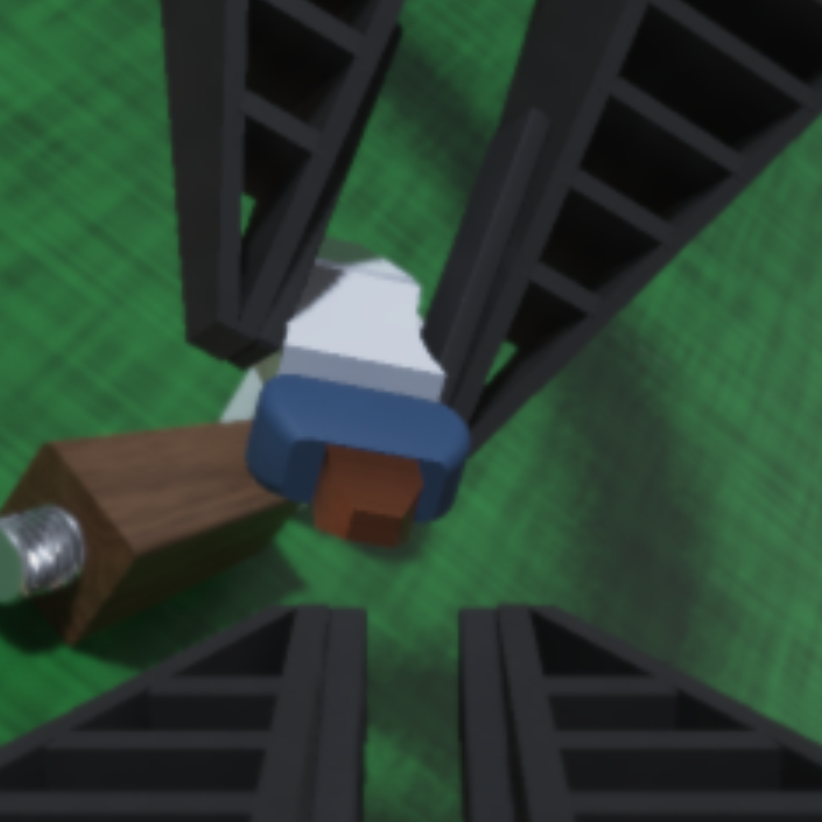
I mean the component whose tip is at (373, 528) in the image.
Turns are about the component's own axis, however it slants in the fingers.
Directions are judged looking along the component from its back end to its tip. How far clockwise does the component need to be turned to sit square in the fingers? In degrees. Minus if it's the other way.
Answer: -18.2
